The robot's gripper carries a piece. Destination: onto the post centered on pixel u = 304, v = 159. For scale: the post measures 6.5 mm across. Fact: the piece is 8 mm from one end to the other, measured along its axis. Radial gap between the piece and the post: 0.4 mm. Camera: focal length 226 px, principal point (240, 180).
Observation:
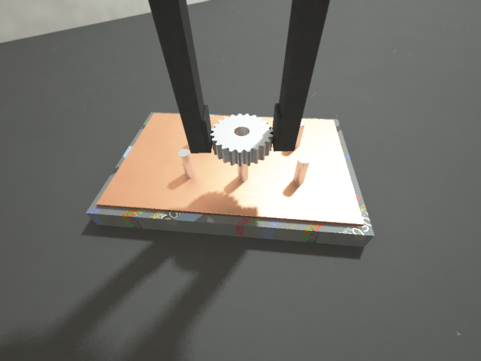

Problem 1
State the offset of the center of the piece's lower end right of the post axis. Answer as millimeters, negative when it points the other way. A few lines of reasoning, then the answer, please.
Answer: Bottom at (242, 145), post at (304, 159)
Gap along the axis ≈ 13.9 mm
Pushed straight on, it lands at (242, 166)
Its miss has a component of 60.1 px left
Scale that way ≈ 1.89 px/mm
Offset = 60.1 / 1.89 = 31.8 mm
Answer: -31.8

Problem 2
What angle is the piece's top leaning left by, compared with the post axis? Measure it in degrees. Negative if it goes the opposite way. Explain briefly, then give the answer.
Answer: Bottom at (242, 145)
10 mm back along its center line: (241, 128)
If it were straight, that would be at (241, 128)
The difference has a component of 0.1 px left
At about 2.2 px/mm, that's 0.1 / 2.2 = 0.0 mm
Its top leans asin(0.0 / 10) = 0° that way
Answer: 0

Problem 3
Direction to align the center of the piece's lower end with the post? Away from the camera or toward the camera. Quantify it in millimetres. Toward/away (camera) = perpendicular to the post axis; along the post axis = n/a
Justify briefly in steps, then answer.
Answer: Bottom at (242, 145), post at (304, 159)
Gap along the axis ≈ 13.9 mm
Pushed straight on, it lands at (242, 166)
Its miss has a component of 13.8 px toward the camera
Scale that way ≈ 1.31 px/mm
Offset = 13.8 / 1.31 = 10.5 mm
Answer: away, 10.5 mm

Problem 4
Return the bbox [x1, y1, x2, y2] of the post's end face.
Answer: [298, 154, 310, 163]

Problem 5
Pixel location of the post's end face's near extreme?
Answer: (304, 163)

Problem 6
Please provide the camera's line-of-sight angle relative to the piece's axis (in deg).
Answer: 50°

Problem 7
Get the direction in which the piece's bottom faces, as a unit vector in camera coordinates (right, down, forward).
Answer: [0.03, 0.66, 0.75]
